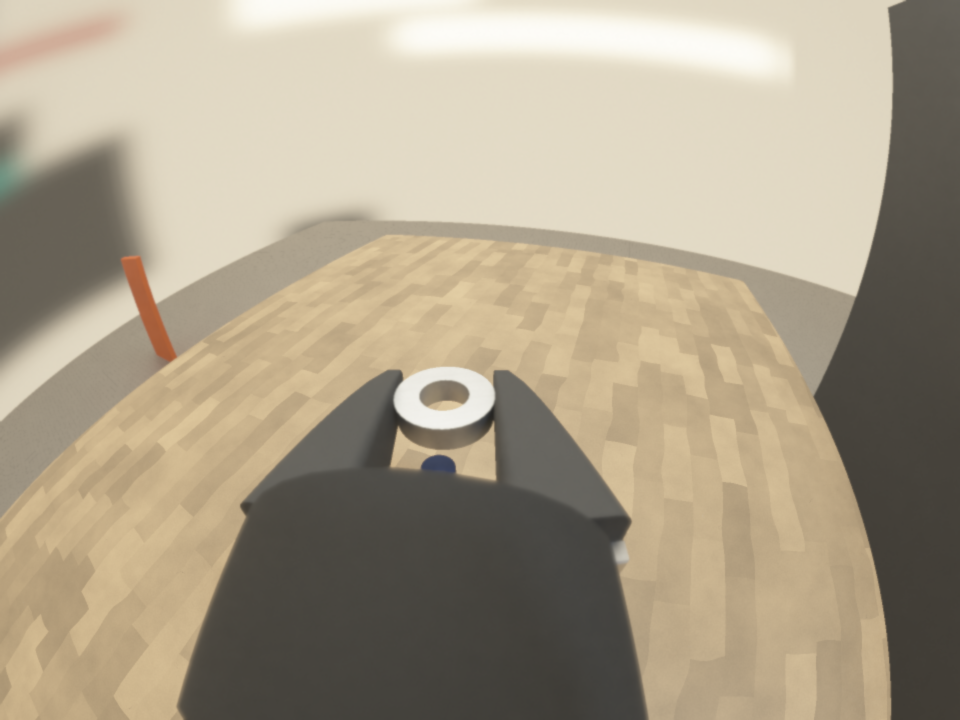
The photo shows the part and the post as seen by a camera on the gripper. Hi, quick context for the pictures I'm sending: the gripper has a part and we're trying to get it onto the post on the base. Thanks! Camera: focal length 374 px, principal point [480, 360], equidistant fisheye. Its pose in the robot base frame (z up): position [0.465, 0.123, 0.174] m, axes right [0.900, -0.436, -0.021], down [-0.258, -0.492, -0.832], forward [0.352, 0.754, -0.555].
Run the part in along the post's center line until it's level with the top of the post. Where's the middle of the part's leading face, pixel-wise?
[450, 459]
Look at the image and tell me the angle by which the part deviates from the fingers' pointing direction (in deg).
90 deg
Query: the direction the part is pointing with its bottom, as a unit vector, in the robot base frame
[-0.03, -0.01, -1.00]
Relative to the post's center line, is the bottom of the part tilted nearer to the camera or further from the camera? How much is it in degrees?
nearer, 1 deg
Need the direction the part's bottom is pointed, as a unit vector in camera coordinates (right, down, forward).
[0.00, 0.85, 0.53]
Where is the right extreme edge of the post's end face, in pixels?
[455, 465]
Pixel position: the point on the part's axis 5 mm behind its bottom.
[444, 404]
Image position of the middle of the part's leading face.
[445, 416]
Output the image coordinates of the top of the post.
[438, 467]
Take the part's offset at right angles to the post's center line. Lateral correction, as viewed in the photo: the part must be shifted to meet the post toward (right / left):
Left
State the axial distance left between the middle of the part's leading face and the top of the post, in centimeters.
2.21 cm
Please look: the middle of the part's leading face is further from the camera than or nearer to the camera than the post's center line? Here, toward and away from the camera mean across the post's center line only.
further
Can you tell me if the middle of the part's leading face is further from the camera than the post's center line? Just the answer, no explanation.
yes
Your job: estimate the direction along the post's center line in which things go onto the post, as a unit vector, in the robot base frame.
[0.00, 0.00, -1.00]
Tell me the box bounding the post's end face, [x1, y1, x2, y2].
[420, 454, 455, 481]
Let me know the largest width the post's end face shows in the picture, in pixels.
35 px
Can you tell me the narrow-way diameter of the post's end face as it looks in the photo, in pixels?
27 px
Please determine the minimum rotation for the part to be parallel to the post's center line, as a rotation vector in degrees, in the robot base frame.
[1, -2, 0]
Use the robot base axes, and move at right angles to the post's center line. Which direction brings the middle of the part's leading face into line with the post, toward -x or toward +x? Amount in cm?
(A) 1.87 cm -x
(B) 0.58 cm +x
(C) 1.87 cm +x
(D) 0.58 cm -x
D
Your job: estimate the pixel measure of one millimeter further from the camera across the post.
2.0
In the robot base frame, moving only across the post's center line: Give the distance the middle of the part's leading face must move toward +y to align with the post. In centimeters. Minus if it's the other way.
-0.19
